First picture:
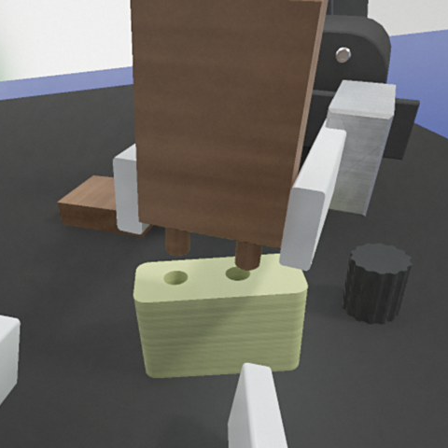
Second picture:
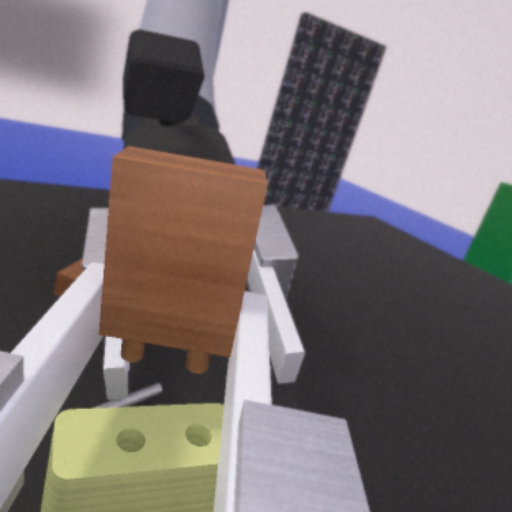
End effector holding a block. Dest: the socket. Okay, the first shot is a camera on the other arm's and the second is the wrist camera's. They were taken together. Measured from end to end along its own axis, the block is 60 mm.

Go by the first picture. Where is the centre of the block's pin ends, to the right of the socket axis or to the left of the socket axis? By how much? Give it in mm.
Right, 2 mm

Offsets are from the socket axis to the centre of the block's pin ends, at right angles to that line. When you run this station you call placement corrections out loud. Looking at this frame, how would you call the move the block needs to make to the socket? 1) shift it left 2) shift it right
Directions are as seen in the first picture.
1

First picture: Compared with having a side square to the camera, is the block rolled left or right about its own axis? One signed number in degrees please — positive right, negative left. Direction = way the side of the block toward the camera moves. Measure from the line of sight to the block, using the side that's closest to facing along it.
-14

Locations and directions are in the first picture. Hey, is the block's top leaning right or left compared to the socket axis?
Right

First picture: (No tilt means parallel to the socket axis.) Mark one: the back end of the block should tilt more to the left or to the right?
left

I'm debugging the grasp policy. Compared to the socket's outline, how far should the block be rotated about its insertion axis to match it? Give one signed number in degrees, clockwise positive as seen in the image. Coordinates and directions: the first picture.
-21°

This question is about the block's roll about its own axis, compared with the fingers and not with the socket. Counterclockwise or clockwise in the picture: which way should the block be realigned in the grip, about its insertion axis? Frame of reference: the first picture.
clockwise

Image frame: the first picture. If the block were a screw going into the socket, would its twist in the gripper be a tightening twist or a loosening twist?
It would be a loosening twist of 2 degrees.

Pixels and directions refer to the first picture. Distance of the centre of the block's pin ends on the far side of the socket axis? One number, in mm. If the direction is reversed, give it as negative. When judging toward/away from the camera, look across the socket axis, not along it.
-13

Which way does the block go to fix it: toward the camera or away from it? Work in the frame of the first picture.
Away from the camera, 13 mm.
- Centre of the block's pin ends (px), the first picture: [211, 257]
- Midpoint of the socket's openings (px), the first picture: [206, 275]
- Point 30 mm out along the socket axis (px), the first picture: [202, 185]
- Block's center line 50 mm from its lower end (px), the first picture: [225, 49]
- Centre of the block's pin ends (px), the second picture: [164, 361]
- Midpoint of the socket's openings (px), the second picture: [165, 437]
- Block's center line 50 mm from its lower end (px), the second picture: [188, 200]
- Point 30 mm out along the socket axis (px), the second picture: [190, 348]
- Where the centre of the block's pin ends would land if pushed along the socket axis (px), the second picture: [154, 401]
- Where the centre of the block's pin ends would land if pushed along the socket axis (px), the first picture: [213, 301]

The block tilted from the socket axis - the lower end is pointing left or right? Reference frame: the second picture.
Right

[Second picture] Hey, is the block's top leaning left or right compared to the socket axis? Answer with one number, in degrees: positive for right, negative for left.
-5
